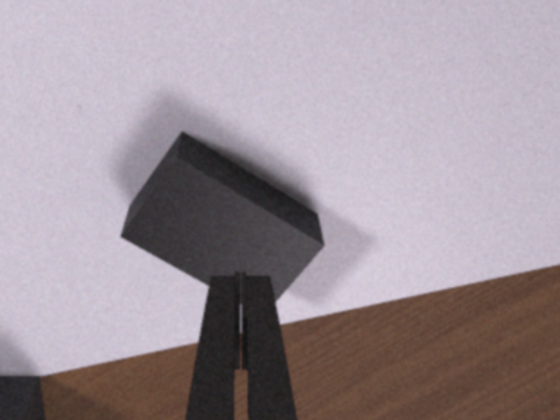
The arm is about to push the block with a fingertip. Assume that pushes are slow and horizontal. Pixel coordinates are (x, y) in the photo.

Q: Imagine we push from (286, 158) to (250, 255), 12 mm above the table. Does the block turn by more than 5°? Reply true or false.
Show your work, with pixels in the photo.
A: In the photo, it goes mostly down.
The center of mass is at (223, 224).
The push's line passes right of the center of mass.
Pushing down, right of the center of mass, turns it clockwise.
Answer: true
